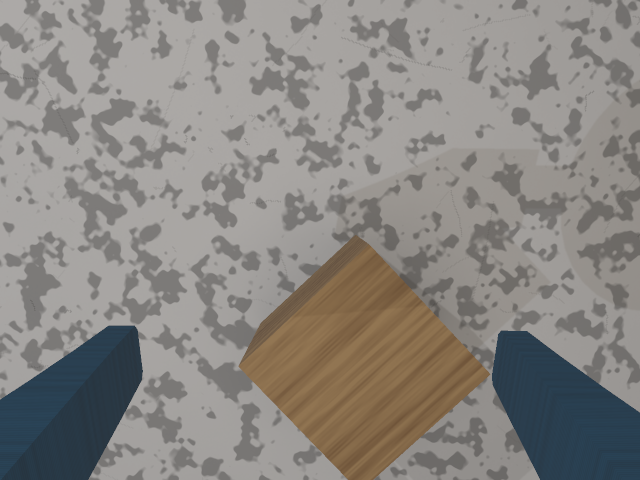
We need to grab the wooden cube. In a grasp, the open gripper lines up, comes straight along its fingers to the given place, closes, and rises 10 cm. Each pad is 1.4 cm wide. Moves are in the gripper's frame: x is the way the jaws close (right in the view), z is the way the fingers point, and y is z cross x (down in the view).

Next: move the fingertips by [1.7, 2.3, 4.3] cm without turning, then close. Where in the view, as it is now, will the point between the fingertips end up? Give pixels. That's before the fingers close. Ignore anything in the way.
[368, 342]

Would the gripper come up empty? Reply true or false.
false
